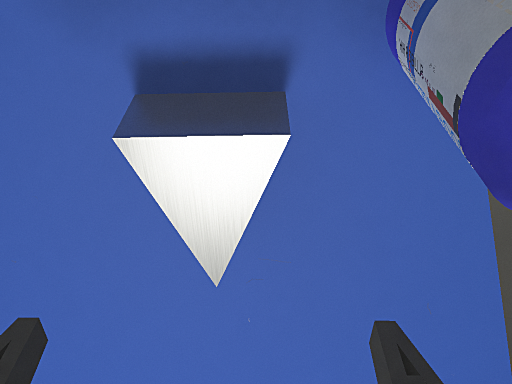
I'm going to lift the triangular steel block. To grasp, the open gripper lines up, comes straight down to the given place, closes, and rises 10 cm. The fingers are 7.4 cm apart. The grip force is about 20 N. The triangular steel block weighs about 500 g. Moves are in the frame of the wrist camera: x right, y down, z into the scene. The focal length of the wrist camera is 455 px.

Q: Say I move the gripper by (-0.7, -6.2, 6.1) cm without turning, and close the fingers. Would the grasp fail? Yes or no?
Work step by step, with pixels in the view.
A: Open fingertips: (103, 106) and (309, 108)
Their height above the table: 0.8 cm
Way in: clear.
The fingers overlap it by 2.5 cm from their tips.
Width at the pads: 5.5 cm
Once gripped, the pads press on it head-on.
Weight: about 500 g
Center of mass: (211, 168), 2.2 cm horizontally from the middle of where it's gripped
The pads can hold that.
Answer: No

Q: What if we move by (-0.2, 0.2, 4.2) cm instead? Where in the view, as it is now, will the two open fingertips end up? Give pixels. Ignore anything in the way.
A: (98, 293) and (330, 295)

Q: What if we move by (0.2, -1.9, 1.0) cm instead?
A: (68, 241) and (368, 244)
